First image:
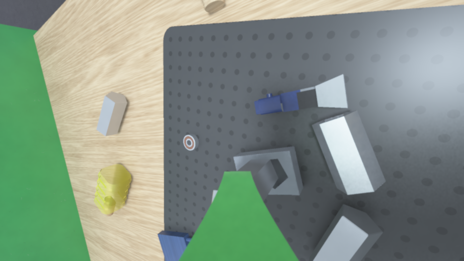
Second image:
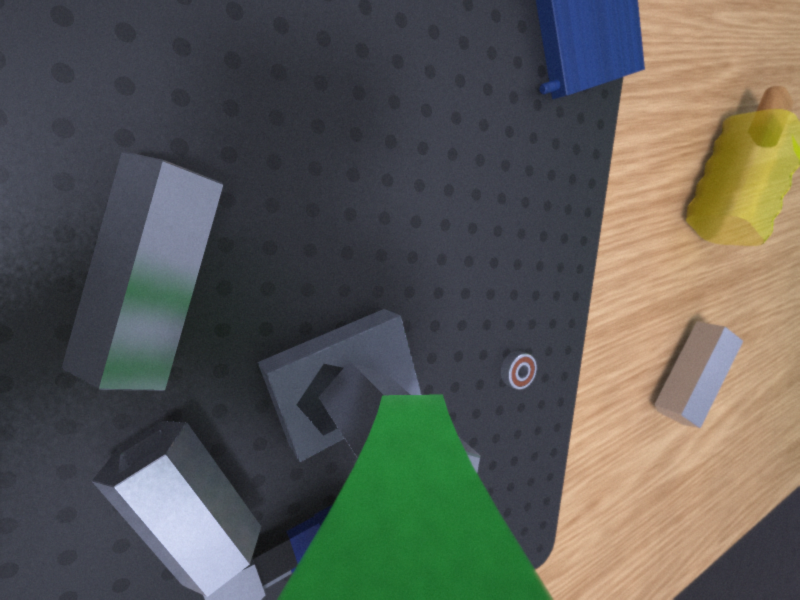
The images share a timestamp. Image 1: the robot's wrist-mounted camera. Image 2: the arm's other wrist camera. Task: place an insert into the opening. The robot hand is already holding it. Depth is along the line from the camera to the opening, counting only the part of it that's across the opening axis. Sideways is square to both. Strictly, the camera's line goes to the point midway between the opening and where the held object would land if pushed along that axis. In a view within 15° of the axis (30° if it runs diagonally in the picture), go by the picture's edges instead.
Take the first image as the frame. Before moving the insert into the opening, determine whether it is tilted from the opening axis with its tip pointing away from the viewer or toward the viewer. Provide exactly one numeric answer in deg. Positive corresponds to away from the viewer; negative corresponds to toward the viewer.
+4
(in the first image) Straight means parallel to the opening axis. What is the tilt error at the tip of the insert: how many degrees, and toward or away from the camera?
4° away from the camera
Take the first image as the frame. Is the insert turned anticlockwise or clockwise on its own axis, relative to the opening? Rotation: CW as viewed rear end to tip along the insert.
Clockwise
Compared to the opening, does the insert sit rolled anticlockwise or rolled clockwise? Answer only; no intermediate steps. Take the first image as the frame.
Clockwise
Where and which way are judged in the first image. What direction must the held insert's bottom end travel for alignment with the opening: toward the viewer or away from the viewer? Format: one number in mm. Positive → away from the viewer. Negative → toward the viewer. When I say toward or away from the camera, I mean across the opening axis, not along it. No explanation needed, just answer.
-5
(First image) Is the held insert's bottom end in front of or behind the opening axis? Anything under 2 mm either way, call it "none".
Behind
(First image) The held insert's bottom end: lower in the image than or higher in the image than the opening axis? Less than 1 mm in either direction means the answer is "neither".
Higher
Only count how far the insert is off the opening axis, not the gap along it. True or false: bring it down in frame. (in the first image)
True
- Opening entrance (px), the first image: [271, 172]
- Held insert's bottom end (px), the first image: [262, 172]
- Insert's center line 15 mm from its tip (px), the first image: [256, 178]
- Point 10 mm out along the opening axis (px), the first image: [266, 177]
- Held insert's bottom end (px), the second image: [355, 396]
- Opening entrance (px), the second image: [335, 398]
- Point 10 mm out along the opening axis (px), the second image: [345, 408]
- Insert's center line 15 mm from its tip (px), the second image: [370, 412]
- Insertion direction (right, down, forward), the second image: [-0.48, -0.16, 0.86]
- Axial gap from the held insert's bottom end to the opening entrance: 2 mm
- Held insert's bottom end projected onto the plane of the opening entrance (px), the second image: [353, 394]
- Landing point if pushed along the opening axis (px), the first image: [263, 171]
